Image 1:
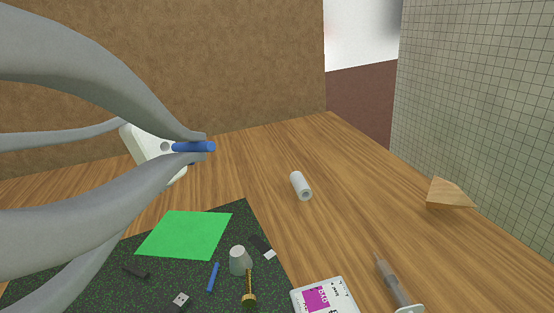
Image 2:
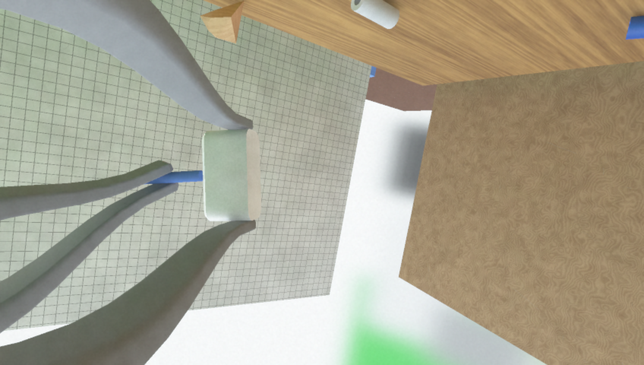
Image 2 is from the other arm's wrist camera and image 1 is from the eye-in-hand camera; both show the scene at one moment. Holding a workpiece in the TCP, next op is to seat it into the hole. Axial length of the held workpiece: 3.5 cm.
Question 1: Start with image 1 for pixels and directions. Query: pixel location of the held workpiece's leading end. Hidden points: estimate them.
(175, 147)

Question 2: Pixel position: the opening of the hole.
(165, 146)

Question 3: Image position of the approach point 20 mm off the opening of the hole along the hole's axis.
(183, 147)

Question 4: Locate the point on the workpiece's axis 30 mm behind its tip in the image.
(205, 146)

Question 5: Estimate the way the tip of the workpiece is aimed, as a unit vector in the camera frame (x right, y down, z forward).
[-0.75, 0.00, 0.66]

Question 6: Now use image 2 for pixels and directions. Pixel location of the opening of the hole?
(213, 178)

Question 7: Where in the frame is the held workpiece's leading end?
(202, 175)

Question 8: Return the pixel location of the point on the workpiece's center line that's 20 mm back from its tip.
(162, 177)

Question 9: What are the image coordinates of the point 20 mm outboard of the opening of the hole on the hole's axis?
(172, 179)

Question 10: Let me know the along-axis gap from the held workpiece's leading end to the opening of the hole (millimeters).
6.3 mm

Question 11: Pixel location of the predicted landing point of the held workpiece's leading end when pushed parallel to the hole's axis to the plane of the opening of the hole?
(215, 175)

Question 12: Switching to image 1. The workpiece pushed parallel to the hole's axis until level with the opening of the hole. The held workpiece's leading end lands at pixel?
(169, 147)

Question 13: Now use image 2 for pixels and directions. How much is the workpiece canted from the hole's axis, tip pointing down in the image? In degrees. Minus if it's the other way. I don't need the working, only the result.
-1

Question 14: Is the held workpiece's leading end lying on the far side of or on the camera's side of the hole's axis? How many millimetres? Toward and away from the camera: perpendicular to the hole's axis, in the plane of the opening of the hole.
far side, 2.2 mm

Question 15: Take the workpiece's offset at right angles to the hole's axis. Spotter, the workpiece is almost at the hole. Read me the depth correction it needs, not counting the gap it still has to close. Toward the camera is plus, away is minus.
+2.2 mm

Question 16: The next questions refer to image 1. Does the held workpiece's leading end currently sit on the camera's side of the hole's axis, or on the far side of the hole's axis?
far side

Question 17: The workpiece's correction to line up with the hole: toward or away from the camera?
Toward
